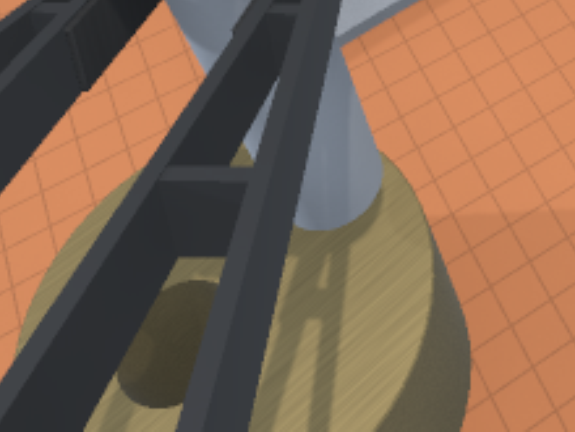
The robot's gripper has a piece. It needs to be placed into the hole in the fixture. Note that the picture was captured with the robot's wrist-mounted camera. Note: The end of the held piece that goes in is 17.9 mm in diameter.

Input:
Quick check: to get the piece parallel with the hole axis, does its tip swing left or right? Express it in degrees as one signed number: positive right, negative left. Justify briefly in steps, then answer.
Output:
Tip at [331, 182]
10 mm back along its center line: [319, 155]
If it were straight, that would be at [317, 155]
The difference has a component of 1.8 px right
At about 5.95 px/mm, that's 1.8 / 5.95 = 0.3 mm
Its tail end leans asin(0.3 / 10) = 2° that way, so its tip points left
So: +2
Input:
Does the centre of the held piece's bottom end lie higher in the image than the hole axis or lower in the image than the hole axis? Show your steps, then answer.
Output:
Tip at [331, 182], hole at [179, 341]
Gap along the axis ≈ 8.3 mm
Pushed straight in, it lands at [342, 203]
Its miss has a component of 142.4 px up in the image
Scale that way ≈ 6.14 px/mm
Offset = 142.4 / 6.14 = 23.2 mm
So: Higher
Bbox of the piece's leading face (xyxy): [283, 139, 378, 228]
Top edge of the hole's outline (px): [198, 279]
